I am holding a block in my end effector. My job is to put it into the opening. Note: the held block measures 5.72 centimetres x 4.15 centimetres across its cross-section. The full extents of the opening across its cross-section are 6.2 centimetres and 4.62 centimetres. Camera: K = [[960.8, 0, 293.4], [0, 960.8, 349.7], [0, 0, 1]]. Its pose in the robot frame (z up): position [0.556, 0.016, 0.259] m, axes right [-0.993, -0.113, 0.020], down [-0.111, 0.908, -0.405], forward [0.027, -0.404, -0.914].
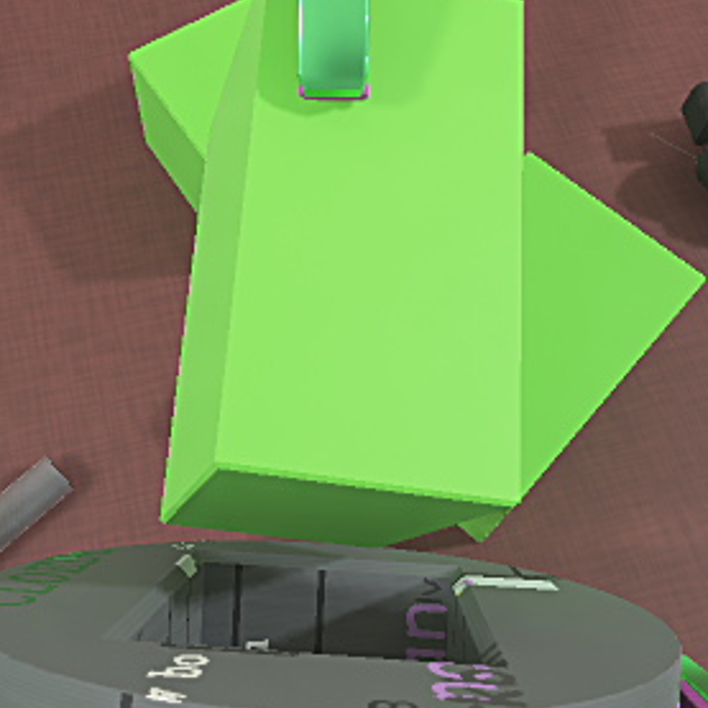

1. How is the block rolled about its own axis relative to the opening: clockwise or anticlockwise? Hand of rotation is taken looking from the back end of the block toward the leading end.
Anticlockwise
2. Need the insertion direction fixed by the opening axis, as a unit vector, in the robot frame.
[-0.06, 0.93, -0.37]
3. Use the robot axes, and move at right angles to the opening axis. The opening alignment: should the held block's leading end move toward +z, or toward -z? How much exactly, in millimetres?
-z, 0.4 mm
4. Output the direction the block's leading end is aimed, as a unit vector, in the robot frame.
[-0.03, 1.00, -0.09]
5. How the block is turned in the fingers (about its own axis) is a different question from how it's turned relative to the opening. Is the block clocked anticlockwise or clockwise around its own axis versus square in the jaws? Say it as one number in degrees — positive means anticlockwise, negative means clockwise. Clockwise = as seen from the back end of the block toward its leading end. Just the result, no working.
+18
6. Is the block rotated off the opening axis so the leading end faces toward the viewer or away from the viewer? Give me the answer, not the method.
Toward
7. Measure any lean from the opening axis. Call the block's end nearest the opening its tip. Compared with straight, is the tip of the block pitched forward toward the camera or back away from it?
The tip is pitched forward toward the camera.
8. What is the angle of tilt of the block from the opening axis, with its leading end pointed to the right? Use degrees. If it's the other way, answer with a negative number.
-2
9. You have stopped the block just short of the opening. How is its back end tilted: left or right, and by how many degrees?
Right, 2°
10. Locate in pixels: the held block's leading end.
x=313, y=516
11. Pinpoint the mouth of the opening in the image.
x=316, y=594
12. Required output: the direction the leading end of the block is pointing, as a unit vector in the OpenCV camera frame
[-0.08, 0.94, -0.32]
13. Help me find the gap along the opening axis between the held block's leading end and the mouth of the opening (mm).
12.1 mm
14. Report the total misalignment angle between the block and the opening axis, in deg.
17°
